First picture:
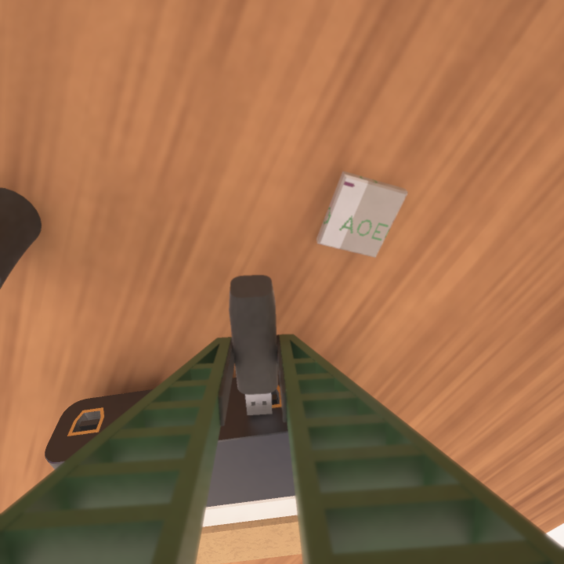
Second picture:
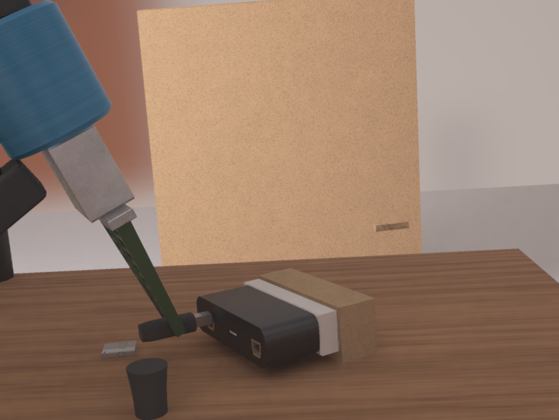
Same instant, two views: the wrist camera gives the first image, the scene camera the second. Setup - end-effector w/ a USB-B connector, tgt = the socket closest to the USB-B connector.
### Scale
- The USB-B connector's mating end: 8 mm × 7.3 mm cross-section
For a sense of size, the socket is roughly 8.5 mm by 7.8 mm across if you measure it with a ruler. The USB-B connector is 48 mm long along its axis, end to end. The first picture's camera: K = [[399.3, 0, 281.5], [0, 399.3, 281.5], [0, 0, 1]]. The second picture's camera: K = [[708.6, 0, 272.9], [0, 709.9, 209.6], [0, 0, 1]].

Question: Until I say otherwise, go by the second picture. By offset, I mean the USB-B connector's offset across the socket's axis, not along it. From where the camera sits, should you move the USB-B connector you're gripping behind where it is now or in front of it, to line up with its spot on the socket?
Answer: Behind
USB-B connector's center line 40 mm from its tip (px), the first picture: [252, 309]
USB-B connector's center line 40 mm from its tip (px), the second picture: [152, 330]
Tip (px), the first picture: [259, 405]
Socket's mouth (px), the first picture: [266, 396]
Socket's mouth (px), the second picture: [210, 322]
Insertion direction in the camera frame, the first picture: [0.14, 0.81, 0.57]
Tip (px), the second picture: [210, 317]
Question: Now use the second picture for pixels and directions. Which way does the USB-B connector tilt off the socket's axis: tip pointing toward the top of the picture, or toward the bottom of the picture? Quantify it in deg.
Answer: Down, 1°
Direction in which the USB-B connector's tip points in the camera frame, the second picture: [0.91, -0.15, 0.38]
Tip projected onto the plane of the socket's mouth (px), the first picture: [259, 407]
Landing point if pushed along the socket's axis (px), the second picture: [211, 317]
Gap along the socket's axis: 0.7 mm
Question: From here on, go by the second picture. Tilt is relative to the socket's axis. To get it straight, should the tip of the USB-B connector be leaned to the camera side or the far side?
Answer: Lean it 7° to the far side.
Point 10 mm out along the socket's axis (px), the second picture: [197, 325]
